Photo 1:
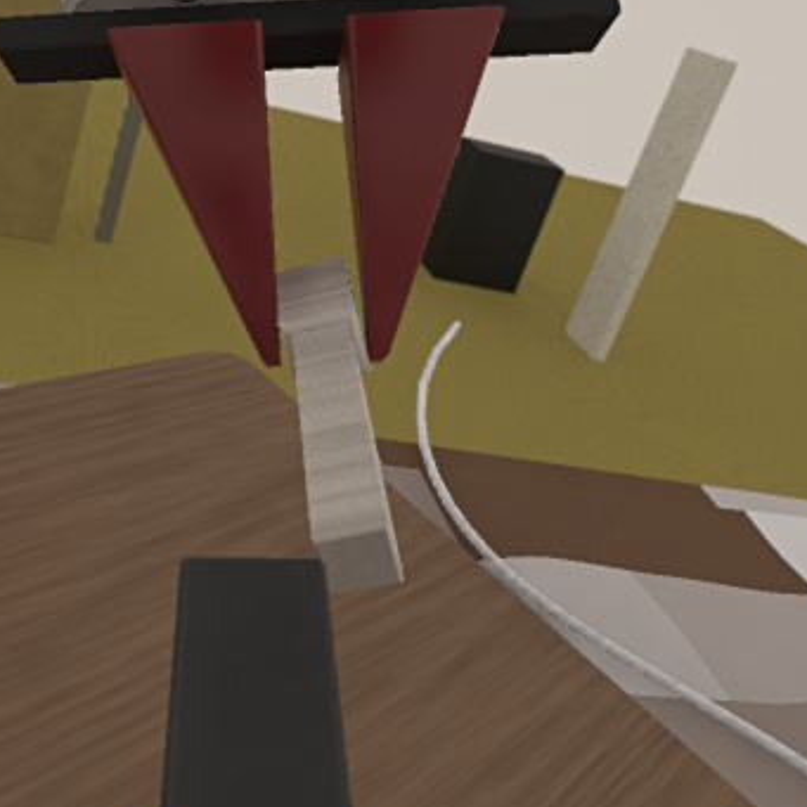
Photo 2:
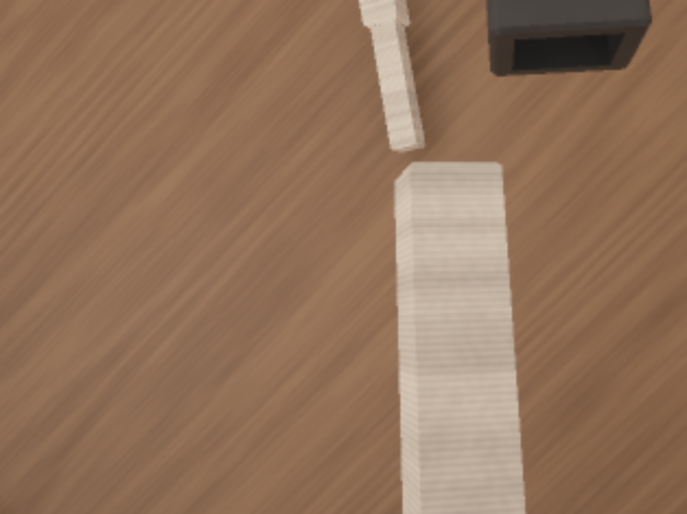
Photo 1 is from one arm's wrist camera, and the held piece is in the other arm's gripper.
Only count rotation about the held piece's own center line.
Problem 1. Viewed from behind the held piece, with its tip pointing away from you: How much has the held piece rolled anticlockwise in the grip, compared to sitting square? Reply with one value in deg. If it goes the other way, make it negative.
-12
